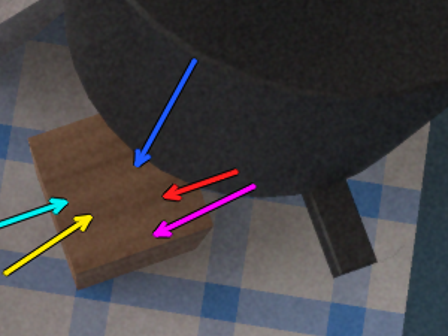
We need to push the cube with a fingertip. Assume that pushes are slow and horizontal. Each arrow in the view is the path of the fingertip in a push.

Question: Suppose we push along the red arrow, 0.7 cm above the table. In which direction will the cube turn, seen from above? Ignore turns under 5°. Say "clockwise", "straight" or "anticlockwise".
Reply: straight
